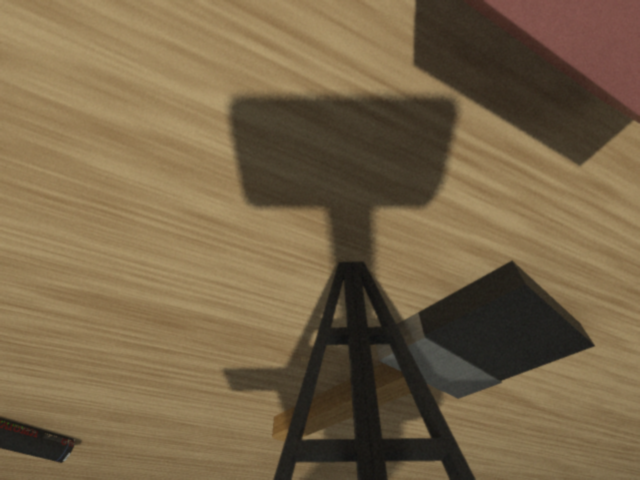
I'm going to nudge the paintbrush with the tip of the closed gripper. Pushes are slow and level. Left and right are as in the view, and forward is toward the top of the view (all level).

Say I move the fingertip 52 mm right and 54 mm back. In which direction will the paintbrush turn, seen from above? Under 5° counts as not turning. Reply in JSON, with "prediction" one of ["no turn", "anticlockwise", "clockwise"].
{"prediction": "clockwise"}
